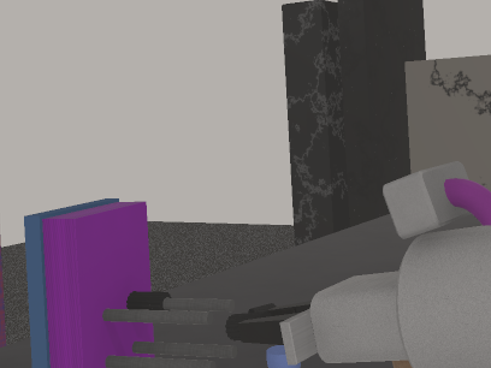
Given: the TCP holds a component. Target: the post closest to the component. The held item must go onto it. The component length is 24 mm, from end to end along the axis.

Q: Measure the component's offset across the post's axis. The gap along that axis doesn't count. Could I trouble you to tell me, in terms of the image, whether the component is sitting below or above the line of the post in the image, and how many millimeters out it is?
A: Below, 4 mm
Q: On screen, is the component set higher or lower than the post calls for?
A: lower
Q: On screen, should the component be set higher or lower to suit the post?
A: higher
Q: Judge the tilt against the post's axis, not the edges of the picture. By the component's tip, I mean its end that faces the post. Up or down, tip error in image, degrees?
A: Down 5°
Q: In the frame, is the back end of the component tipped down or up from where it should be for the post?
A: up
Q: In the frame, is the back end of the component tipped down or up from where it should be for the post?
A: up
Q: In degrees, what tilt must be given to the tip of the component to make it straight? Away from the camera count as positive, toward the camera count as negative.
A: -16°
